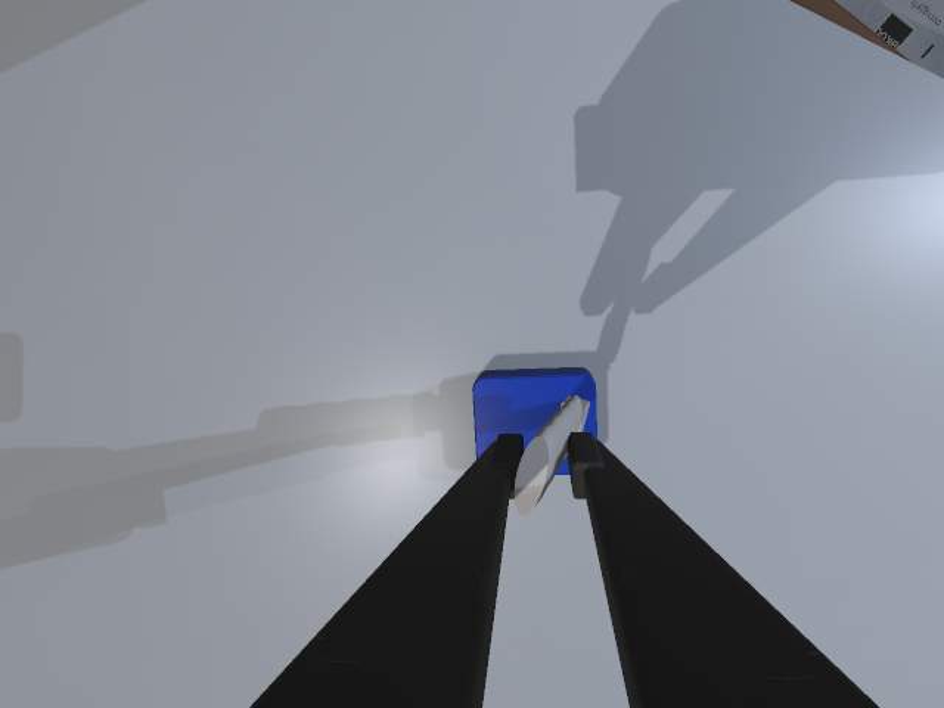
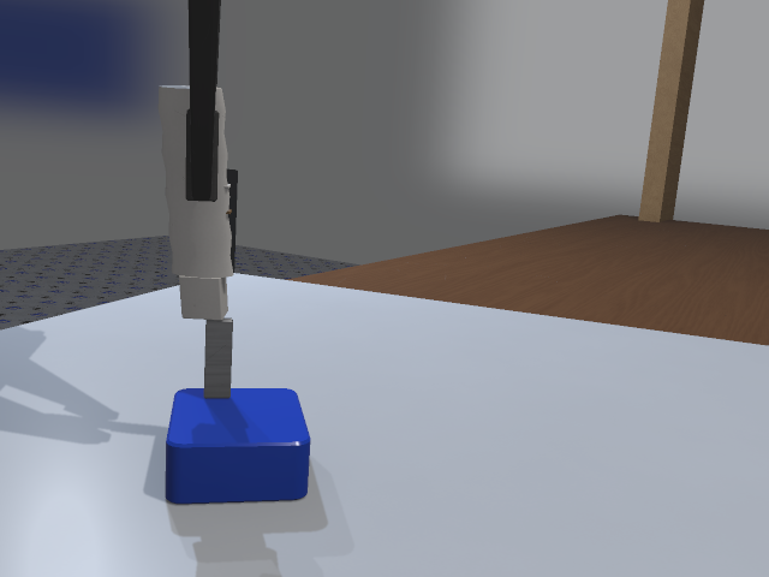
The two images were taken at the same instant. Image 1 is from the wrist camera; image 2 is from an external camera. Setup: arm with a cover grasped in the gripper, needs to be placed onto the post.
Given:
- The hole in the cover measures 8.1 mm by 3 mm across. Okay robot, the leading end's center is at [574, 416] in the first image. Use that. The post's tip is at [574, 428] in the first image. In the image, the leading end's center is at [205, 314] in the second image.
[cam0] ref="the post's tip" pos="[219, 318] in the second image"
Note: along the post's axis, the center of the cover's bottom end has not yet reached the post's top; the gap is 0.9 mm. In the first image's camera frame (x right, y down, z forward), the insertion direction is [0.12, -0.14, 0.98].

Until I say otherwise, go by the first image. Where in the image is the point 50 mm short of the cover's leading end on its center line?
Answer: [545, 457]
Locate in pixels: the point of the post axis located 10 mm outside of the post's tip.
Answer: [576, 438]
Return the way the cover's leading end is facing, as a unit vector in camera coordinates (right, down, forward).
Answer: [0.31, -0.07, 0.95]
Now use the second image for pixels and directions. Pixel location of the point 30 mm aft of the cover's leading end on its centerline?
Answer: [198, 216]
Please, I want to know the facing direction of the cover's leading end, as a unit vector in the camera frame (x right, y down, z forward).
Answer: [-0.03, 0.93, 0.38]
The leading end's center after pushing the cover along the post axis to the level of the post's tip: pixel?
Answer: [205, 317]
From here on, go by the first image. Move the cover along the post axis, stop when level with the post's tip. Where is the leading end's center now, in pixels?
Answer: [574, 416]
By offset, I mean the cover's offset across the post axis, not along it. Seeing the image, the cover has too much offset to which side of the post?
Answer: The right
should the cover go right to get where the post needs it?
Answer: no
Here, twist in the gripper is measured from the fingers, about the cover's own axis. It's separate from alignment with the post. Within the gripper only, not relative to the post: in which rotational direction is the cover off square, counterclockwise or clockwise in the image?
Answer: Clockwise
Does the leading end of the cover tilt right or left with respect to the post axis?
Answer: right
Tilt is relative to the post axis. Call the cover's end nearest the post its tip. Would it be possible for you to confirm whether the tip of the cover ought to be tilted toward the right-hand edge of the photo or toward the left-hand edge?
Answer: It ought to be tilted toward the left-hand edge.
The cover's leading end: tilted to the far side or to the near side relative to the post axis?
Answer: far side
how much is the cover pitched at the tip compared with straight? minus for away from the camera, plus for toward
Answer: -7°
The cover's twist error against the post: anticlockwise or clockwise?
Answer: The twist error is clockwise.
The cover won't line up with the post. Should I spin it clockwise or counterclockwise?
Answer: Spin it 15° counterclockwise.
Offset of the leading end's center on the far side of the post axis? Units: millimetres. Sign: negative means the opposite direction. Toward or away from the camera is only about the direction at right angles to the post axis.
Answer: -4.0
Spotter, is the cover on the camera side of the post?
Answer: Yes
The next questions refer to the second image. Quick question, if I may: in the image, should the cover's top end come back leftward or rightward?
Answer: It should come back 5° rightward.
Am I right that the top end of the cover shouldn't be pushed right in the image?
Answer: No
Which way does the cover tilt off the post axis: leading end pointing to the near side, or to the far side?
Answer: far side
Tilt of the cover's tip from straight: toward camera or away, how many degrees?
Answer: Away, 11°
